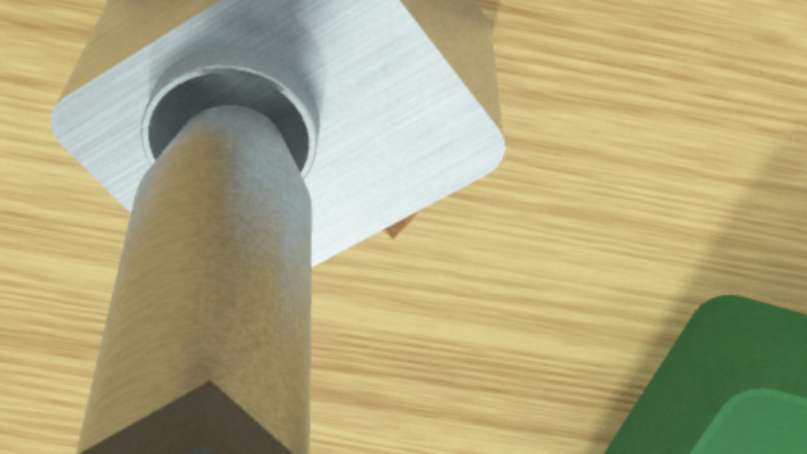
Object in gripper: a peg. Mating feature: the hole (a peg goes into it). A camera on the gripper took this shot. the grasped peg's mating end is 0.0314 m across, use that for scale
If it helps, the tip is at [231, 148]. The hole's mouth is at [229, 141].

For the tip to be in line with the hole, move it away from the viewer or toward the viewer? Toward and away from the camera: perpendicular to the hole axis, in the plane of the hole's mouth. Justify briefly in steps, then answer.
Tip at [231, 148], hole at [229, 141]
Gap along the axis ≈ 8.7 mm
Pushed straight in, it lands at [237, 123]
Its miss has a component of 19.4 px toward the viewer
Scale that way ≈ 4.07 px/mm
Offset = 19.4 / 4.07 = 4.8 mm
Answer: away
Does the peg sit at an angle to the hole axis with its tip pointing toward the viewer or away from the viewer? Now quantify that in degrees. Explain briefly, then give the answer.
If it were straight, the peg would be seen about 37° from end-on
It's seen about 36° from end-on
Its tail end leans 37 - 36 = 1° toward the viewer, so its tip points away from the viewer
Answer: 1° away
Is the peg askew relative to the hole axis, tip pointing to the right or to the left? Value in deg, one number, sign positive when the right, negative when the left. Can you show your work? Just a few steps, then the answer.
Tip at [231, 148]
50 mm back along its center line: [208, 339]
If it were straight, that would be at [184, 340]
The difference has a component of 23.3 px to the right
At about 6.56 px/mm, that's 23.3 / 6.56 = 3.6 mm
Its tail end leans asin(3.6 / 50) = 4° that way, so its tip points to the left
Answer: -4
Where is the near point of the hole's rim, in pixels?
[245, 75]
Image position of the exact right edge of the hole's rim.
[307, 158]
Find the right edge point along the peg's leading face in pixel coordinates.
[282, 158]
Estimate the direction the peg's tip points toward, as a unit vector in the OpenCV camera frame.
[-0.08, -0.49, 0.87]
